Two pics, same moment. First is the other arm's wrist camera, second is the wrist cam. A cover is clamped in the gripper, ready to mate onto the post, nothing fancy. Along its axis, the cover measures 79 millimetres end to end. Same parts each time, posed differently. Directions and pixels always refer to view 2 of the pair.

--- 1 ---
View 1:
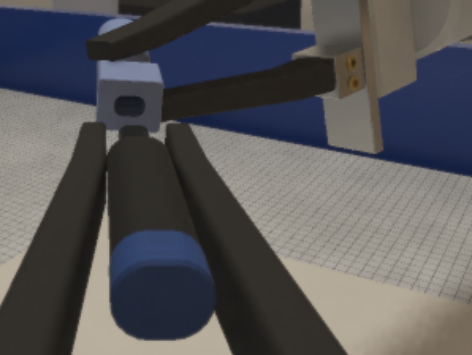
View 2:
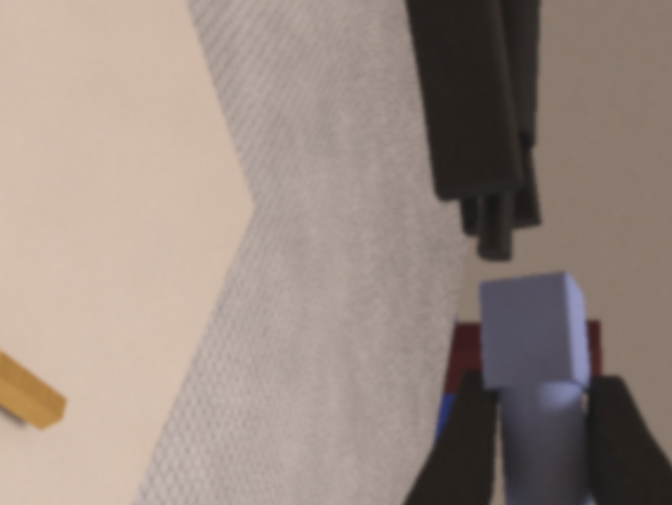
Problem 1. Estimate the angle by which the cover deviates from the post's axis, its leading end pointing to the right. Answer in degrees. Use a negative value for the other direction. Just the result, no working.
-6

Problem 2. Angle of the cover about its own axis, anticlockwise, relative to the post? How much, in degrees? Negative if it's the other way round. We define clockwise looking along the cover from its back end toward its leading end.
3

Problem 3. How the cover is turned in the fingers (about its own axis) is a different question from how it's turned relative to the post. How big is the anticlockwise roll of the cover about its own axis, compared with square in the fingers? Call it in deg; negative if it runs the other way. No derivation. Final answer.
14
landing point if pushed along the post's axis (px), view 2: (533, 257)

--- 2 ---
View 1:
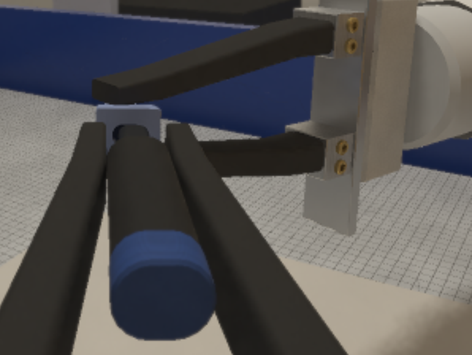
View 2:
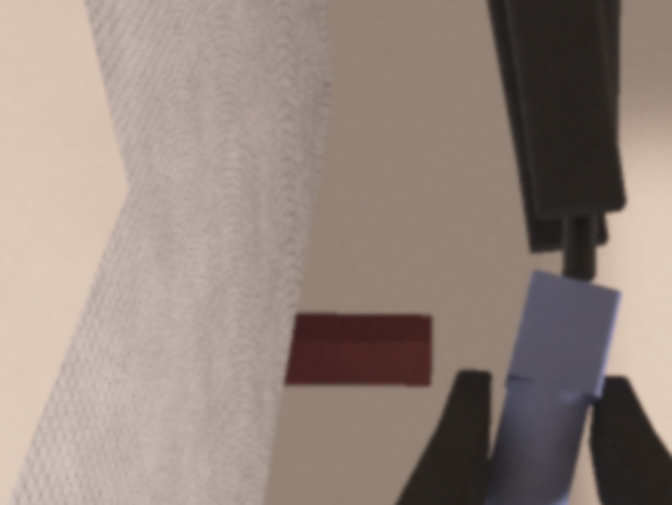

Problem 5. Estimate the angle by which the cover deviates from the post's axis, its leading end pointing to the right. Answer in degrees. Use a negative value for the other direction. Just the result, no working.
11

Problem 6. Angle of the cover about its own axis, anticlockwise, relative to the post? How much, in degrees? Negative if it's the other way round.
0

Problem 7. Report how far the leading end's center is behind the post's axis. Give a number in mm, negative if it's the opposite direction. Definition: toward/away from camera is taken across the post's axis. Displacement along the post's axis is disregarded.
1.2

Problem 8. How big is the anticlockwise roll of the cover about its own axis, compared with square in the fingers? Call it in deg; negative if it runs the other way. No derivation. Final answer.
0
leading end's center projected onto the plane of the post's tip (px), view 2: (573, 278)

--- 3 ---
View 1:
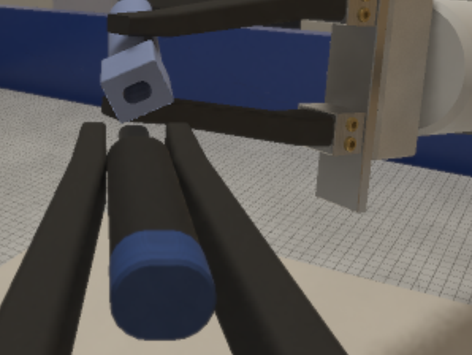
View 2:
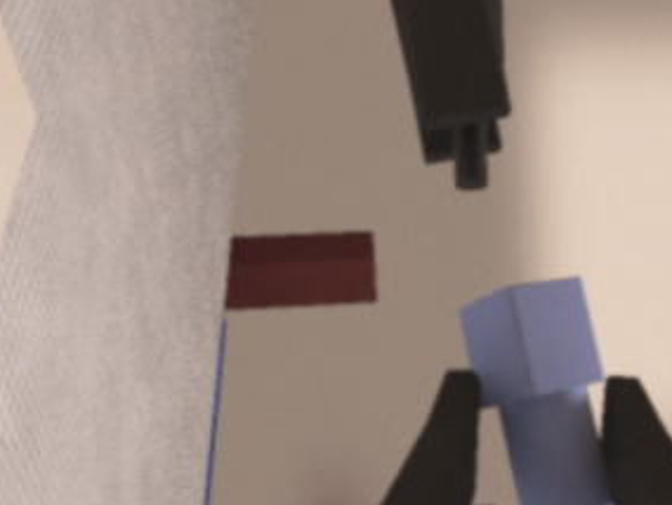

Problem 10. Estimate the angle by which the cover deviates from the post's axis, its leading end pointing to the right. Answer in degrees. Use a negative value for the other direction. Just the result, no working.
-11

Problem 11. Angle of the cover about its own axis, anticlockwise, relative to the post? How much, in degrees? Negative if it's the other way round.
-26

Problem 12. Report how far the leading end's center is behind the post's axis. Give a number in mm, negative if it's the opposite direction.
-1.5

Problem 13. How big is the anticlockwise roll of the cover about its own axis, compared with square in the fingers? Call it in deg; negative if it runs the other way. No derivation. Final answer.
-29
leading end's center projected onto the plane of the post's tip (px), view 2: (514, 182)

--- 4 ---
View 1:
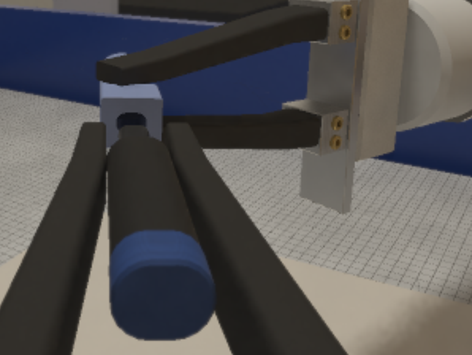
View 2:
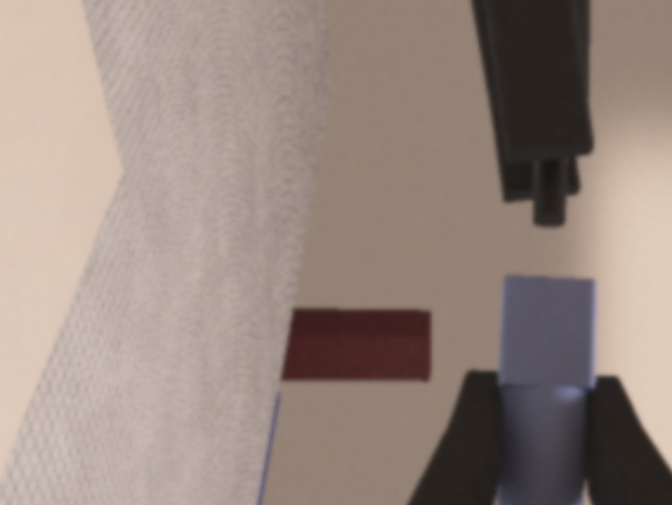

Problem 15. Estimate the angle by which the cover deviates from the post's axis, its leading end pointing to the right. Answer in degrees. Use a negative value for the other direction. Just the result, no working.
0

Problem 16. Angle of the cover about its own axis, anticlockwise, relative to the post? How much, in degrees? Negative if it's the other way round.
0

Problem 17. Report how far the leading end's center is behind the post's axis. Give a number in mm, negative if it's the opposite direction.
0.0

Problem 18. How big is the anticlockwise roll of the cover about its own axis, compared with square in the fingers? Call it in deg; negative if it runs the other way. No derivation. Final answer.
0
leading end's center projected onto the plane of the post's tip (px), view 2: (549, 221)
